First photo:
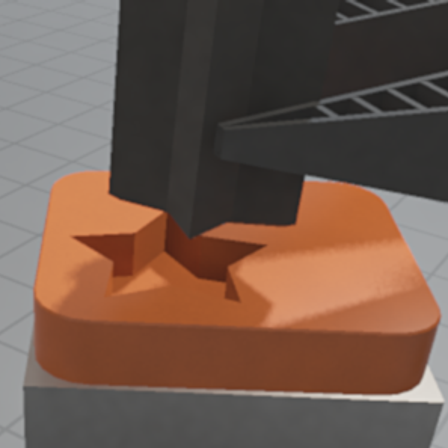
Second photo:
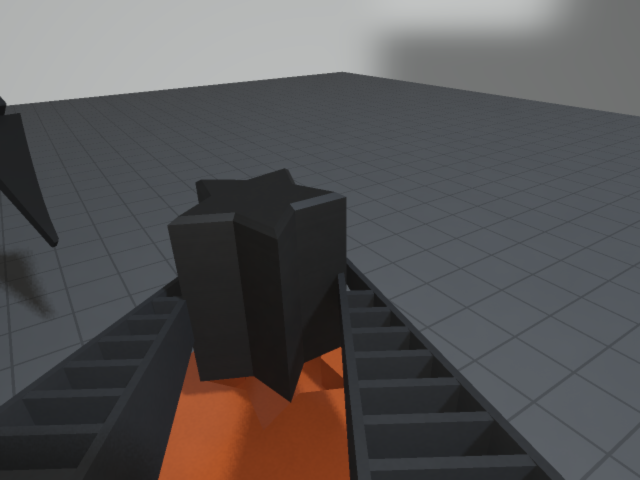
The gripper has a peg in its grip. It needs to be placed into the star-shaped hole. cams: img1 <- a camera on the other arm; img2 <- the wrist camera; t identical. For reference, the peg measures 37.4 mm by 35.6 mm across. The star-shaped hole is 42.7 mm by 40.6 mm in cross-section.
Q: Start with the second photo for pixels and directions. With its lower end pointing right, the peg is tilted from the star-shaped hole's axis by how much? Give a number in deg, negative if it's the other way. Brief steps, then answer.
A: Lower end at (271, 350)
30 mm back along its center line: (261, 250)
If it were straight, that would be at (262, 249)
The difference has a component of 1.7 px left
At about 4.36 px/mm, that's 1.7 / 4.36 = 0.4 mm
Its rear end leans asin(0.4 / 30) = 1° that way, so its lower end points right
Answer: 1
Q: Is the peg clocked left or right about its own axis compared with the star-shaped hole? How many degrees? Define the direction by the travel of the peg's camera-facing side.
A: Right, 23 deg
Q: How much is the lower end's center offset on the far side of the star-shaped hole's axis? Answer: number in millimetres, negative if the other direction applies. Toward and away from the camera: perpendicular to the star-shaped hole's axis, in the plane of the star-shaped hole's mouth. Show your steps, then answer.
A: The second photo: lower end at (271, 350), star-shaped hole at (278, 365)
The first photo: lower end at (204, 202), star-shaped hole at (170, 255)
Let g be the gap along the axis, d the offset away from the second photo's camera, and s the offset to the right in the second photo
s ≈ -1.7 mm
In the second photo it looks 4.0 mm out along the axis: 0.74 g + 0.67 d + 0.01 s = 4.0
In the first photo it looks 11.0 mm out along the axis: 0.89 g - 0.26 d + 0.38 s = 11.0
Solving: g = 11.2 mm, d = -6.4 mm
Answer: -6.4
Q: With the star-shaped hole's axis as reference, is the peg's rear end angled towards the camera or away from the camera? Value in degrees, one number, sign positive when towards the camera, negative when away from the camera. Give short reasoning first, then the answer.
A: If it were straight, the peg would be seen about 50° from end-on
It's seen about 48° from end-on
Its rear end leans 50 - 48 = 2° towards the camera, so its lower end points away from the camera
Answer: 2
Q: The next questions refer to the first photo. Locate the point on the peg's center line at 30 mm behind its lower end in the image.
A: (224, 49)
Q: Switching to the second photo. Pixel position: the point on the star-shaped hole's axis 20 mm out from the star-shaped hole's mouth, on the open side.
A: (274, 307)
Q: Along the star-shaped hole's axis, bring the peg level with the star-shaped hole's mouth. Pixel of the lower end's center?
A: (274, 382)
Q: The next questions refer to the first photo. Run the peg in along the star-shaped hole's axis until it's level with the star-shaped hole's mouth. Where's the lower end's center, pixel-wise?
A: (199, 252)
